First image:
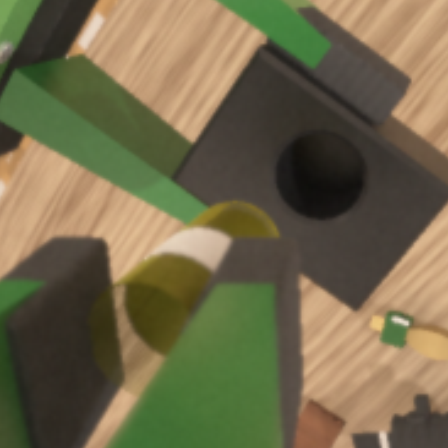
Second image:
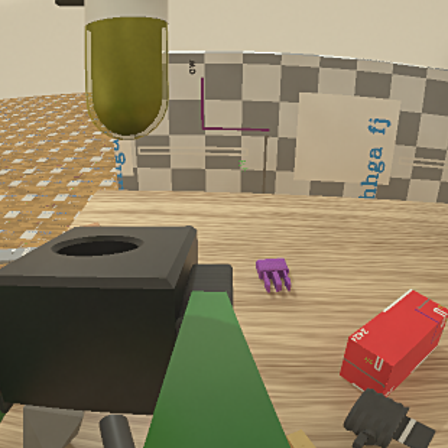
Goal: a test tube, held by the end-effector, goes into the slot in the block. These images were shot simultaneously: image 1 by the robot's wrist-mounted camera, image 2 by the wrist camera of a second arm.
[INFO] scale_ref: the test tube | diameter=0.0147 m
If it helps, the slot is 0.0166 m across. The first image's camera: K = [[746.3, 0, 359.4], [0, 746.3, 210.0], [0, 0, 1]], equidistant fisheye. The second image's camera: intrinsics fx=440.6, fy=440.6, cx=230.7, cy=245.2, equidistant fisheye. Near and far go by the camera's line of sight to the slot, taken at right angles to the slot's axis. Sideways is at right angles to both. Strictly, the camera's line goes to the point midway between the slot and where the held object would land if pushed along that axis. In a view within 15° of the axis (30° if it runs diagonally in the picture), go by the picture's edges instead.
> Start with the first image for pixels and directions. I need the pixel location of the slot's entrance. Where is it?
(318, 178)
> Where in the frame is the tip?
(247, 235)
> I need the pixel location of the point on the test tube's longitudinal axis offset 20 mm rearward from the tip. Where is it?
(205, 278)
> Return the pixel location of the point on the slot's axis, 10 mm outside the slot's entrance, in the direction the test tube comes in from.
(309, 195)
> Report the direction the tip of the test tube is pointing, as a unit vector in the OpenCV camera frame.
[0.15, -0.26, 0.95]
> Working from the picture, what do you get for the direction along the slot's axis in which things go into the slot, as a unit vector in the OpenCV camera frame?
[0.10, -0.32, 0.94]
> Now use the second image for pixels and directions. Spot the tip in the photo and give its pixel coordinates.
(128, 139)
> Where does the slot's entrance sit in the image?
(97, 244)
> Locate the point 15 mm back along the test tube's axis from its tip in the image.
(126, 56)
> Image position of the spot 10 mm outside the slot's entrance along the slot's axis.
(94, 194)
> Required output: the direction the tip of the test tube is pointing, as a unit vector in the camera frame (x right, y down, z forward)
[0.01, 0.96, 0.29]
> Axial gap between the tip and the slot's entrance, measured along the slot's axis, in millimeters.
20 mm
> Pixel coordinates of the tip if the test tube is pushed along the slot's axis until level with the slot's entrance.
(132, 250)
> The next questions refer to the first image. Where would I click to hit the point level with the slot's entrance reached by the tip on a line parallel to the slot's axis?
(272, 197)
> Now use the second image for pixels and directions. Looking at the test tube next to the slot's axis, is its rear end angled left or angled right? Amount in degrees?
2 degrees left
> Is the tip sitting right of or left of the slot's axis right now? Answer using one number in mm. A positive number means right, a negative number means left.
+7
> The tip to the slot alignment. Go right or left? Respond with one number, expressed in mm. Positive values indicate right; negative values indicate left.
-7
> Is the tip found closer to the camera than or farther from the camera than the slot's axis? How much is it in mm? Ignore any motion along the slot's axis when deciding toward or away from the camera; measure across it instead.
7 mm closer
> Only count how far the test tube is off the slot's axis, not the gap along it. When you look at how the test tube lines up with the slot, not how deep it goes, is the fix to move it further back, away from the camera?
Yes
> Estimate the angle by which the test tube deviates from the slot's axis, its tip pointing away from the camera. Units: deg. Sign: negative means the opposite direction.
+4
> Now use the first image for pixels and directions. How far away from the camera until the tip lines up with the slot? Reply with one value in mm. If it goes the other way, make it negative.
-8
